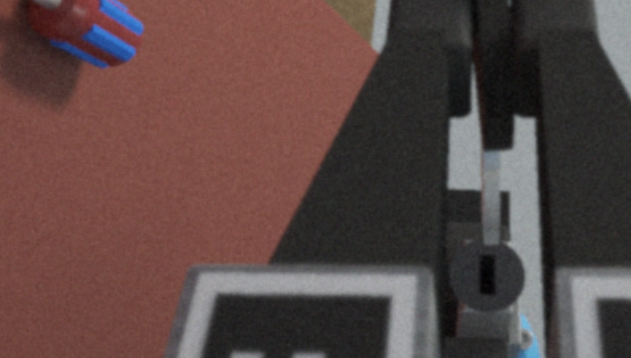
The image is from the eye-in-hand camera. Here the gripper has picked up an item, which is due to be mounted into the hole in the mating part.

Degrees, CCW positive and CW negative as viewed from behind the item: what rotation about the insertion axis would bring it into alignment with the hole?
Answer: -5°
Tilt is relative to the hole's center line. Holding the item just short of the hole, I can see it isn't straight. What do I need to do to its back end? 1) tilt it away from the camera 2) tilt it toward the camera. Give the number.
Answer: 2
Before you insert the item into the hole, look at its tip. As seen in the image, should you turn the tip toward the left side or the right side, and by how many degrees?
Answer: The left side, 4 degrees
